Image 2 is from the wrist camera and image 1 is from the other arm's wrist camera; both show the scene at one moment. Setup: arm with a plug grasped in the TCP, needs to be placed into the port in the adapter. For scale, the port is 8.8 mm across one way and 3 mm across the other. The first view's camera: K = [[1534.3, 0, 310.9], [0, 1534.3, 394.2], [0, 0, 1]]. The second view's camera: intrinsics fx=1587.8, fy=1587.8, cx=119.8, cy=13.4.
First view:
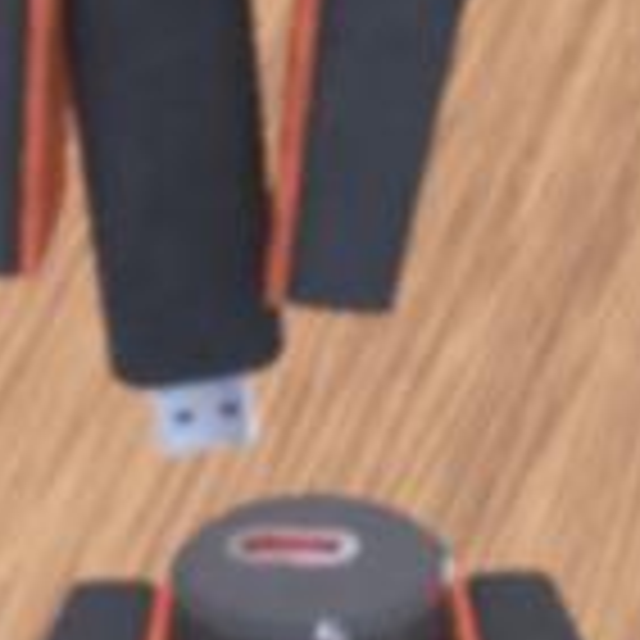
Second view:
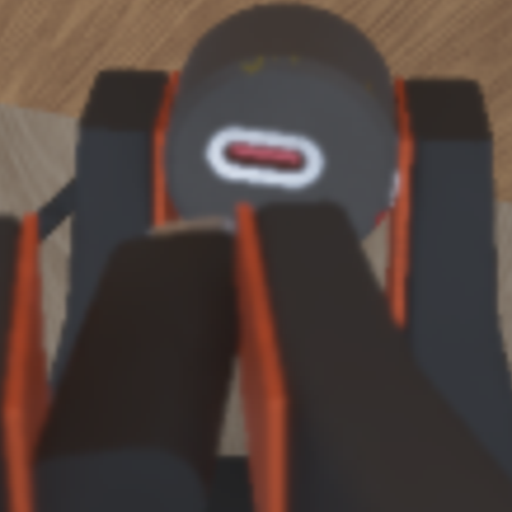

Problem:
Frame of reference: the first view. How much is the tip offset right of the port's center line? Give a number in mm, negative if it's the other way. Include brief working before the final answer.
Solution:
Tip at x=208, y=445, port at x=291, y=545
Gap along the axis ≈ 11.0 mm
Pushed straight in, it lands at x=214, y=563
Its miss has a component of 77.8 px left
Scale that way ≈ 11.92 px/mm
Offset = 77.8 / 11.92 = 6.5 mm
So: -6.5

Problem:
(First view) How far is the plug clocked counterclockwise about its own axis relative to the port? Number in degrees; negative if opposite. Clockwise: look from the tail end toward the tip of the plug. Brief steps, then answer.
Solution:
Across its tip, its midline runs from x=157, y=454 to x=257, y=436
Matched to the port, that would run from x=158, y=446 to x=258, y=443
So it's rolled about 20° counterclockwise
So: 20

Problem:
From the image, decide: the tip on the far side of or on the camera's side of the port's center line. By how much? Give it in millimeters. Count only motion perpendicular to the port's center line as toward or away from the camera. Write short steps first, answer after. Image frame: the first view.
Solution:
The first view: tip at x=208, y=445, port at x=291, y=545
The second view: tip at x=191, y=231, port at x=264, y=157
Let g be the gap along the axis, d the offset away from the first view's camera, and s the offset to the right in the first view
s ≈ -6.5 mm
In the first view it looks 8.3 mm out along the axis: 0.87 g + 0.5 d + 0.01 s = 8.3
In the second view it looks 7.6 mm out along the axis: 0.44 g - 0.89 d - 0.11 s = 7.6
Solving: g = 10.9 mm, d = -2.3 mm
So: Camera's side, 2.3 mm

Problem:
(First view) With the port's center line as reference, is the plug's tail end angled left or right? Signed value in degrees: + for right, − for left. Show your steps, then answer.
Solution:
Tip at x=208, y=445
30 mm back along its center line: x=164, y=72
If it were straight, that would be at x=186, y=72
The difference has a component of 22.4 px left
At about 13.87 px/mm, that's 22.4 / 13.87 = 1.6 mm
Its tail end leans asin(1.6 / 30) = 3° that way, so its tip points right
So: -3

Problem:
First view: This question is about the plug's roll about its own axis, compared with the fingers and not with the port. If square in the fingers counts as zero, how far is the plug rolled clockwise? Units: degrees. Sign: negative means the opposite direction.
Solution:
-13
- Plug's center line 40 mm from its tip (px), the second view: x=111, y=497
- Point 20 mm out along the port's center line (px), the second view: x=254, y=257
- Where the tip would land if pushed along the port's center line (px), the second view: x=200, y=178

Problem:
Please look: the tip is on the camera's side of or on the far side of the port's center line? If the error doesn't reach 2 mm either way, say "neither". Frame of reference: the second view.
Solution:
Far side

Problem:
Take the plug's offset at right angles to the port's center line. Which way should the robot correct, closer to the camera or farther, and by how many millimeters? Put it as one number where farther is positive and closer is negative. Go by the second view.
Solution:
-3.4 mm
